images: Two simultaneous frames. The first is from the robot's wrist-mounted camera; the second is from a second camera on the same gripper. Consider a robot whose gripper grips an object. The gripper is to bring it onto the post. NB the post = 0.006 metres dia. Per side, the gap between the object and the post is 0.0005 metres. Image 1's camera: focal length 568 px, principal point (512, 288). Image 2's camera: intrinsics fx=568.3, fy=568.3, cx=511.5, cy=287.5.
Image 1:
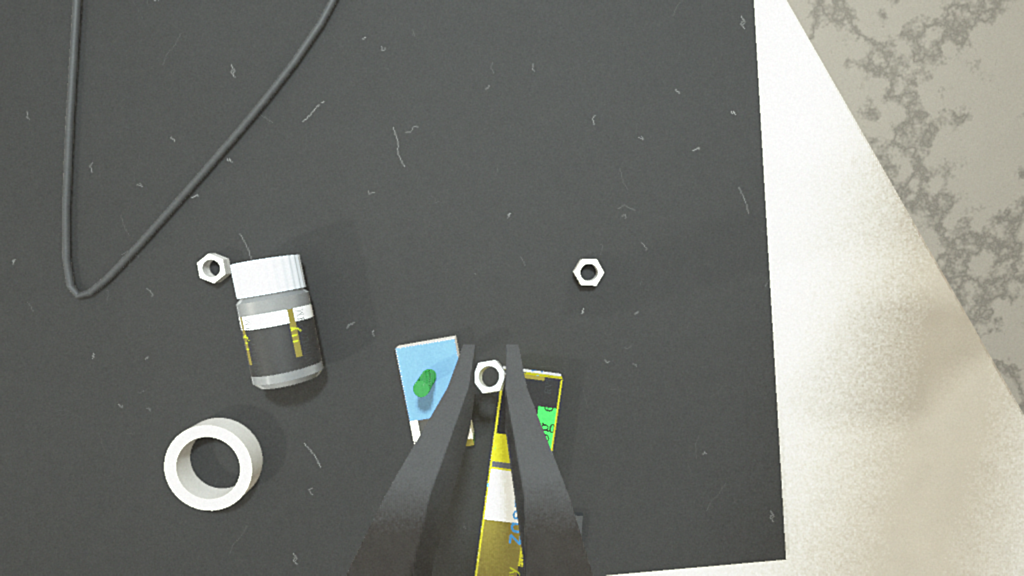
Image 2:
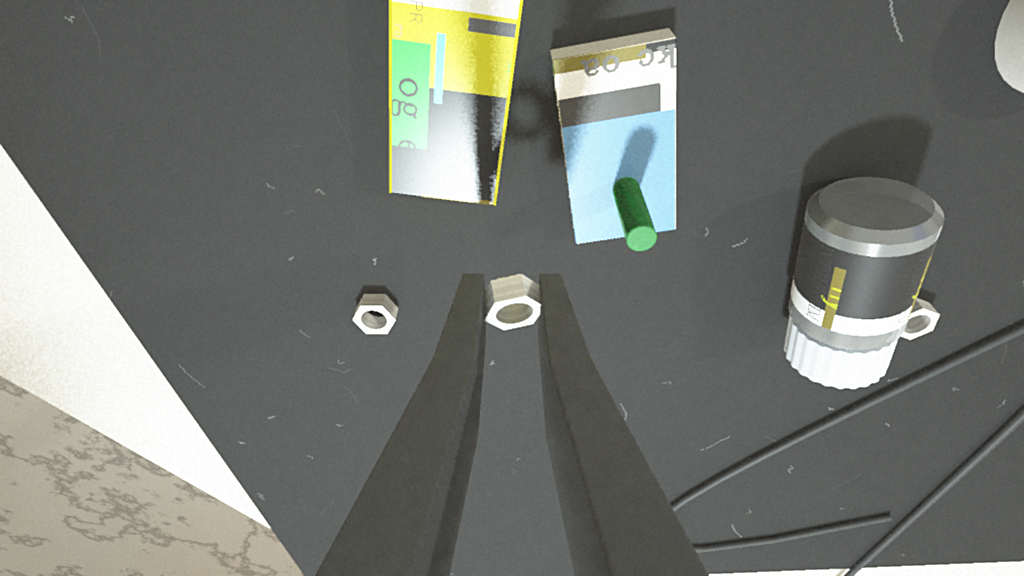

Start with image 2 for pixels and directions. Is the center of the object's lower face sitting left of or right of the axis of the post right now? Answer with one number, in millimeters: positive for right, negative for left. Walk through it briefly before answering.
Leading end at (510, 290), post at (641, 239)
Gap along the axis ≈ 7.9 mm
Pushed straight on, it lands at (510, 265)
Its miss has a component of 133.8 px left
Scale that way ≈ 5.24 px/mm
Offset = 133.8 / 5.24 = 25.5 mm
=> -25.5

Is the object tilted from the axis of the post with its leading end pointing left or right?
left

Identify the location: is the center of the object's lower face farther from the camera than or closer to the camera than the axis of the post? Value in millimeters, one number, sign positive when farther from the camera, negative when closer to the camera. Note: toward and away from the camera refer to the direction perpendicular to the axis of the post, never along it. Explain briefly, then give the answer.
Image 2: leading end at (510, 290), post at (641, 239)
Image 1: leading end at (492, 377), post at (421, 389)
Let g be the gap along the axis, d the offset away from image 2's camera, and s the offset to the right in image 2
s ≈ -25.5 mm
In image 2 it looks 1.7 mm out along the axis: 0.59 g + 0.79 d + 0.16 s = 1.7
In image 1 it looks -15.2 mm out along the axis: 0.29 g - 0.7 d + 0.65 s = -15.2
Solving: g = 8.0 mm, d = 1.3 mm
=> +1.3

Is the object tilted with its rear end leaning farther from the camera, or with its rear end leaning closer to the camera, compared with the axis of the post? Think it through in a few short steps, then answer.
Leading end at (510, 290)
10 mm back along its center line: (519, 337)
If it were straight, that would be at (510, 327)
The difference has a component of 12.6 px farther from the camera
At about 4.27 px/mm, that's 12.6 / 4.27 = 3.0 mm
Its rear end leans asin(3.0 / 10) = 17° that way, so its leading end points closer to the camera
=> farther
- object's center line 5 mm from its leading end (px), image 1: (489, 376)
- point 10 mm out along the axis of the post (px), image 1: (416, 396)
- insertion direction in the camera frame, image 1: [0.00, -0.08, 1.00]
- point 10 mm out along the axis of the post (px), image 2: (651, 271)
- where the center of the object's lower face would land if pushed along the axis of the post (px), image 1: (492, 371)
